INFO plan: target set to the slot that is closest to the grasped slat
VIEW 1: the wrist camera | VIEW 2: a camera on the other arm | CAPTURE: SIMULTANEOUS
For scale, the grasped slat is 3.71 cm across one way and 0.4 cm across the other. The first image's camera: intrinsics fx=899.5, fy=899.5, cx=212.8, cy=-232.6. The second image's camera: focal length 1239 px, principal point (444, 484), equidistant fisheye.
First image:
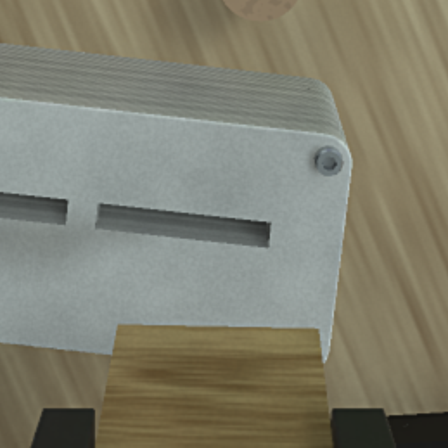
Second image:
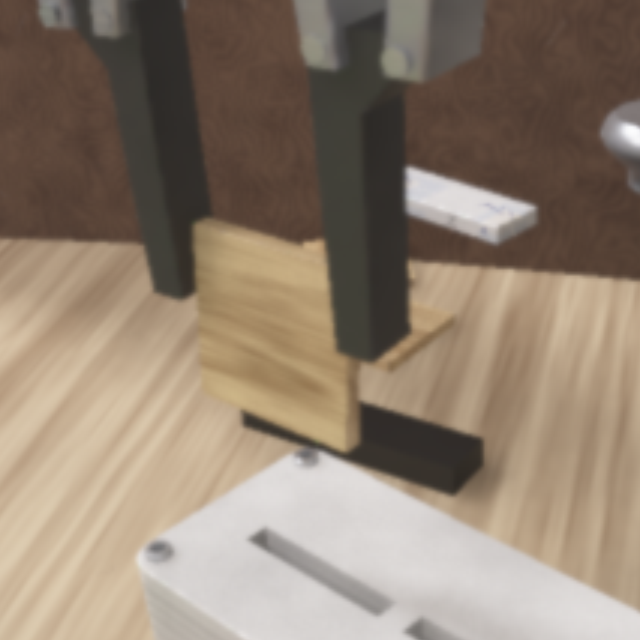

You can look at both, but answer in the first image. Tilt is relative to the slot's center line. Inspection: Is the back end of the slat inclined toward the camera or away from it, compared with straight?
The back end is inclined 4° away from the camera.

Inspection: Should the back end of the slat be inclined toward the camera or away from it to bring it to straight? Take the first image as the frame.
The back end should be inclined 4° toward the camera.

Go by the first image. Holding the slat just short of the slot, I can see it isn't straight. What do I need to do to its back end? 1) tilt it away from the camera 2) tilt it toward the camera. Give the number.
2

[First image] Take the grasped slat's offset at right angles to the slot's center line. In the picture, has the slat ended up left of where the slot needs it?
No

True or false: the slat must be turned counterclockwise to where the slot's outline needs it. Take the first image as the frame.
False
